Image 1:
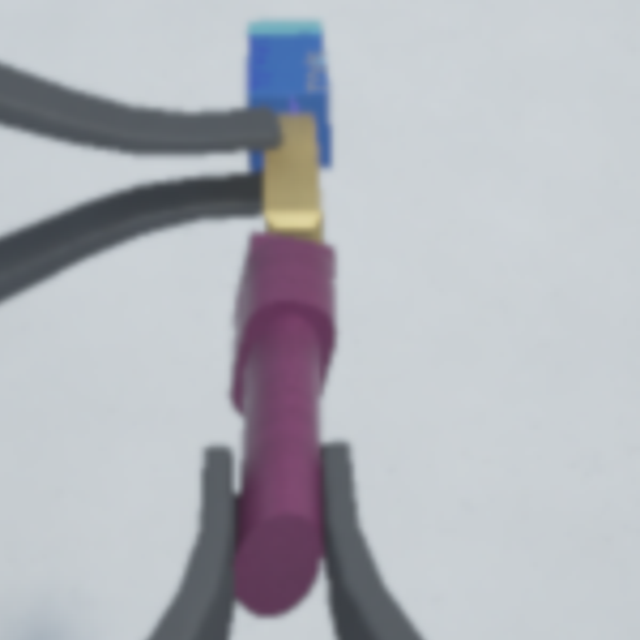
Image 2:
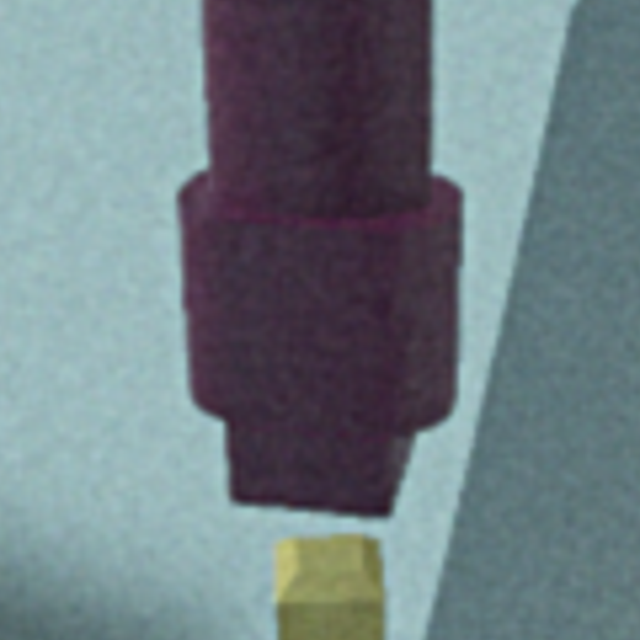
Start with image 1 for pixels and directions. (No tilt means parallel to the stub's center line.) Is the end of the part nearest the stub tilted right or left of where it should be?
right
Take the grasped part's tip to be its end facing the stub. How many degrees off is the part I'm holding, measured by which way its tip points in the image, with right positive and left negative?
2°
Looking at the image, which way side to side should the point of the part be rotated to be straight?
Left
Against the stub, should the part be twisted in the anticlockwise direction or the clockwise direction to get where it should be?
anticlockwise
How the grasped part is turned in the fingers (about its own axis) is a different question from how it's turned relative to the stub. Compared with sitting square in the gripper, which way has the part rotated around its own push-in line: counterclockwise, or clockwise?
It has rotated clockwise, by 13 degrees.
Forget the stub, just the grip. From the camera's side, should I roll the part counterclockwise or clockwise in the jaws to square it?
counterclockwise
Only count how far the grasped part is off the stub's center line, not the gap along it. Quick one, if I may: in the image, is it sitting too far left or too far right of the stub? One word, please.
left
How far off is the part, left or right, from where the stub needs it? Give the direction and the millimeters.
1.9 mm left
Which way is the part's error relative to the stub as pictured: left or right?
Left
